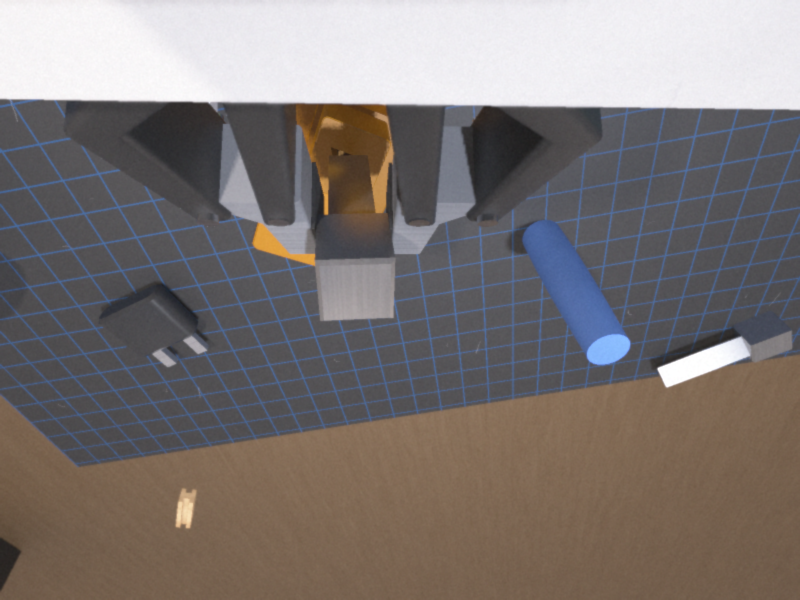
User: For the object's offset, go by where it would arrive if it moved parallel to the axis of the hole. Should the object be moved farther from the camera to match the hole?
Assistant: Yes
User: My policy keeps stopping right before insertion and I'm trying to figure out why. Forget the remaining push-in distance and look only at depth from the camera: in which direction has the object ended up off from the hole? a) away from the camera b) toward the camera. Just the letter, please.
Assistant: b
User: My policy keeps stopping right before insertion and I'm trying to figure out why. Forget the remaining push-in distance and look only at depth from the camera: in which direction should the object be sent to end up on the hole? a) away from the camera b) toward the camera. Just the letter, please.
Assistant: a
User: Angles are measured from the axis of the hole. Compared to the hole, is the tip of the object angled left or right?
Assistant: Left.
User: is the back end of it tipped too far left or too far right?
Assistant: right
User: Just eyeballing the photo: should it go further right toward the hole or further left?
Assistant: It should go further left.
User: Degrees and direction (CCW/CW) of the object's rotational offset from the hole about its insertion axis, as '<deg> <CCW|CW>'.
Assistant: 21.3 CCW
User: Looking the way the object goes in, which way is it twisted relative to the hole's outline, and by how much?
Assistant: Counterclockwise, 21.3°
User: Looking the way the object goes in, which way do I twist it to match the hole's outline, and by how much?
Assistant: Clockwise, 21.3°
